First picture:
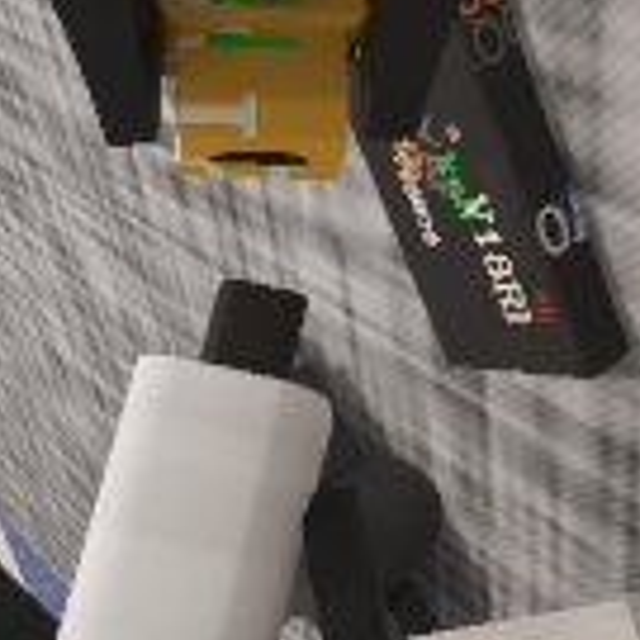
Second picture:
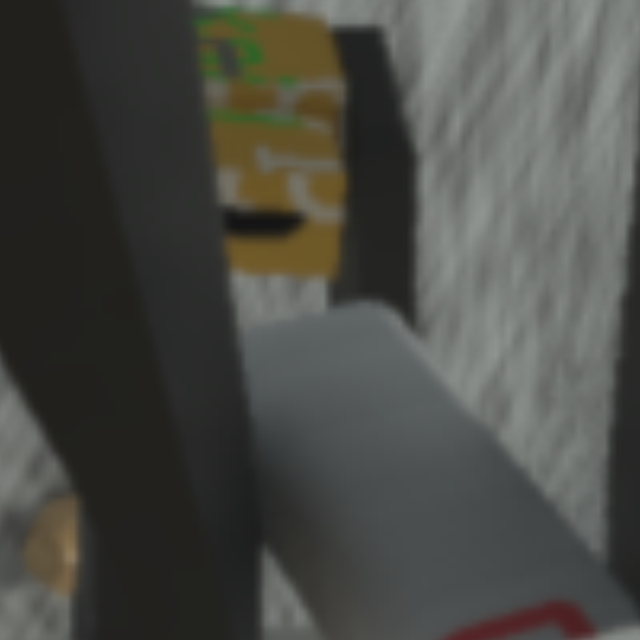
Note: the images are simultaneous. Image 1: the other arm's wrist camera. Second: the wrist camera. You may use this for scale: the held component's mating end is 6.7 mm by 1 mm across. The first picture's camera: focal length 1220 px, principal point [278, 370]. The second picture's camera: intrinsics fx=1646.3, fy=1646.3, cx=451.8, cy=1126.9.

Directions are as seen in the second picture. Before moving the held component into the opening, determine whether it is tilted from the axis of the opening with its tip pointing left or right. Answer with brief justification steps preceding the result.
Tip at [265, 341]
30 mm back along its center line: [450, 595]
If it were straight, that would be at [322, 619]
The difference has a component of 131.1 px right
At about 17.43 px/mm, that's 131.1 / 17.43 = 7.5 mm
Its tail end leans asin(7.5 / 30) = 14° that way, so its tip points left
=> left
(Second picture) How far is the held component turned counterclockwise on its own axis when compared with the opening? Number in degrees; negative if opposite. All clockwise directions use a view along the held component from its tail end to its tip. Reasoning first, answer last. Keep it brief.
Across its tip, its midline runs from [220, 353] to [310, 330]
Matched to the opening, that would run from [220, 345] to [310, 338]
So it's rolled about 9° counterclockwise
=> 9
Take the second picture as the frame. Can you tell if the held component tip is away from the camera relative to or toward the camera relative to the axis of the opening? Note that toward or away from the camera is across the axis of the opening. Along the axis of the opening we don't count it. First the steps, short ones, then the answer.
The second picture: tip at [265, 341], opening at [250, 223]
The first picture: tip at [264, 286], opening at [260, 158]
Let g be the gap along the axis, d the offset away from the second picture's camera, and s the offset to the right in the second picture
s ≈ -0.6 mm
In the second picture it looks 7.0 mm out along the axis: 0.43 g + 0.9 d = 7.0
In the first picture it looks 9.2 mm out along the axis: 0.89 g - 0.44 d + 0.07 s = 9.2
Solving: g = 11.5 mm, d = 2.3 mm
=> away
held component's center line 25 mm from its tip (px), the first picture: [175, 626]
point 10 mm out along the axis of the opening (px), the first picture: [261, 279]
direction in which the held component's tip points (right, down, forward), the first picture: [0.24, -0.93, 0.27]
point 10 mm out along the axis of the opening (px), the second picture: [265, 296]
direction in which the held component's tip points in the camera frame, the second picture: [-0.42, -0.74, 0.53]
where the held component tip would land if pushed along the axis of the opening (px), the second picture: [248, 257]
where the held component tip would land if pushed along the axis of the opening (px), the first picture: [262, 144]
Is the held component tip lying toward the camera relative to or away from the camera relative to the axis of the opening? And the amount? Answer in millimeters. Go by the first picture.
toward, 2.3 mm
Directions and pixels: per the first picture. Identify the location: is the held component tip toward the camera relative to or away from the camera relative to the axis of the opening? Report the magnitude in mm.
toward, 2.3 mm
